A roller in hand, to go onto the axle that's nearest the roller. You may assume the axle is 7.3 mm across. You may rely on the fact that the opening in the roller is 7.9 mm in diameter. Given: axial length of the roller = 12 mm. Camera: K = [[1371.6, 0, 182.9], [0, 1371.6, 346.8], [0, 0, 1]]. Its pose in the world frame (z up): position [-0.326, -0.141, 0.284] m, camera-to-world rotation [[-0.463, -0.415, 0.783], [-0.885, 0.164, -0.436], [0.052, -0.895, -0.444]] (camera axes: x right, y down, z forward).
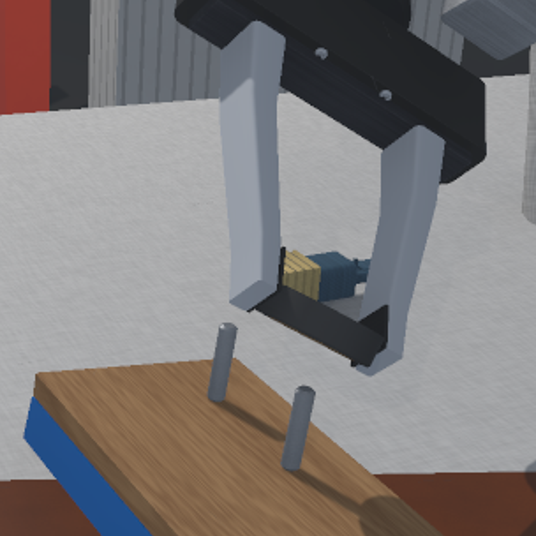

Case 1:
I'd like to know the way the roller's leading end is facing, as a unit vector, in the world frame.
[-0.13, 0.54, -0.83]
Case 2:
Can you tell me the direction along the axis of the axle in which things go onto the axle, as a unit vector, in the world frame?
[0.00, 0.11, -0.99]
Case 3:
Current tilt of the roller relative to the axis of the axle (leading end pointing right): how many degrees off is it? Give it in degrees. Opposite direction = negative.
-16
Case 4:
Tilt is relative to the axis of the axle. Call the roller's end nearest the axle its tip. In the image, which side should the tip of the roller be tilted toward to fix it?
Right
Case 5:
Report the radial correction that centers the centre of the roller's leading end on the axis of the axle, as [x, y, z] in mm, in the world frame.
[-4.0, 0.2, 0.0]
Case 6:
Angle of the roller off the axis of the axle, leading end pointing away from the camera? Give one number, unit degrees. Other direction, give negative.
-23
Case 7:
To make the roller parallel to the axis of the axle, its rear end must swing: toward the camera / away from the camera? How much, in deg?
toward, 23°
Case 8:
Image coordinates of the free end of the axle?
[306, 388]
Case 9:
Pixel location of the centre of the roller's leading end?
[310, 338]
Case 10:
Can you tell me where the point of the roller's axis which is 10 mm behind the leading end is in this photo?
[323, 313]
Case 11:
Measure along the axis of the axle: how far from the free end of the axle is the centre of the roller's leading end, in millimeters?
18 mm
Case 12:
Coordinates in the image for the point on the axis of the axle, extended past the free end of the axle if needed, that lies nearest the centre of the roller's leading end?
[315, 342]
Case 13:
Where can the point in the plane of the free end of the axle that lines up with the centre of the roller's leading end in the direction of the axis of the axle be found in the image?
[300, 383]
